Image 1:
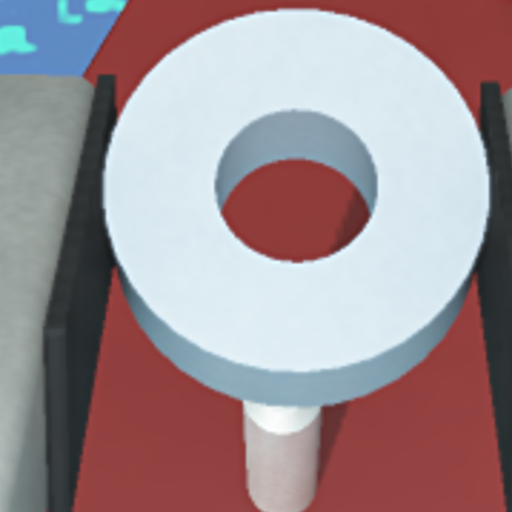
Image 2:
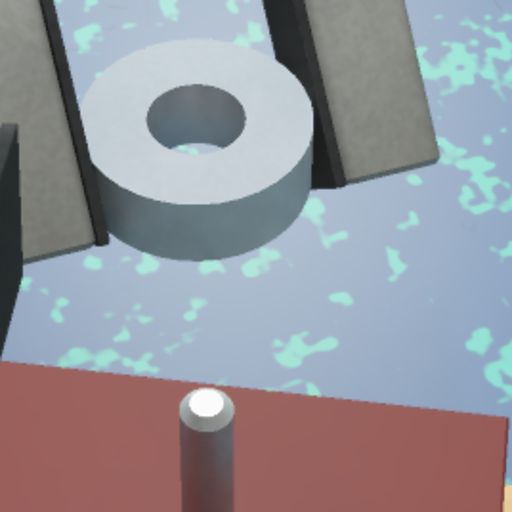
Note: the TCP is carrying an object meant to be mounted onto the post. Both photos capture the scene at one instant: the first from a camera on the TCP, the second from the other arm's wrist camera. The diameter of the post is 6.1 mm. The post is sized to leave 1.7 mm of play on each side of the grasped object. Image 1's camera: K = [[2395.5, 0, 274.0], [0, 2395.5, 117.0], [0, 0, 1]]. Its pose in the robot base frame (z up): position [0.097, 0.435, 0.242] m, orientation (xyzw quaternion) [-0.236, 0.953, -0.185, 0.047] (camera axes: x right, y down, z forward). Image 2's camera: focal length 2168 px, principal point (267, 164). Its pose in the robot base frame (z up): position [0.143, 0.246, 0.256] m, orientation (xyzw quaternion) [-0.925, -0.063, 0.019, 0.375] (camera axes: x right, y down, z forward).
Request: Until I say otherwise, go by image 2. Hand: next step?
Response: It's lined up and straight, so slide it straight on.
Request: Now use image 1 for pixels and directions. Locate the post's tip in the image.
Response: (282, 389)
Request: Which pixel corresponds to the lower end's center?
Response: (295, 231)
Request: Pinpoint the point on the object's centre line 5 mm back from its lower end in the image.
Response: (296, 203)
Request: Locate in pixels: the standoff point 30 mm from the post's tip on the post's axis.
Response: (283, 264)
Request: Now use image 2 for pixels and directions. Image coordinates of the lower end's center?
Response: (197, 177)
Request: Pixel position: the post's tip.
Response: (206, 403)
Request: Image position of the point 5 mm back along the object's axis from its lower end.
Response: (196, 142)
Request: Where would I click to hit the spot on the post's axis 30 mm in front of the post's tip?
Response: (204, 219)
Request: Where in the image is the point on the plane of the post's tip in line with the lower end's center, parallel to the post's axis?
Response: (200, 405)
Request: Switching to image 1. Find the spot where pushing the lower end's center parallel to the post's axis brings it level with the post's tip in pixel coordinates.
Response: (292, 389)
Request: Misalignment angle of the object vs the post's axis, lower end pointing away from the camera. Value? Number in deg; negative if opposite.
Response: 0
